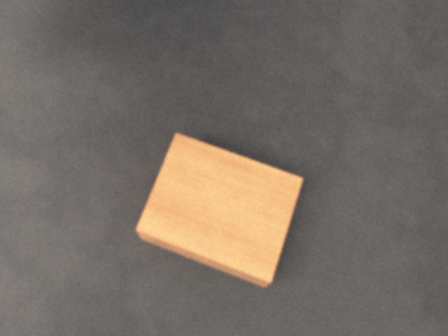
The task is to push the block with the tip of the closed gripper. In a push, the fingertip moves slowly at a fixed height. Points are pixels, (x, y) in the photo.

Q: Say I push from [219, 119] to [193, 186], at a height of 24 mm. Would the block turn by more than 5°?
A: Yes.
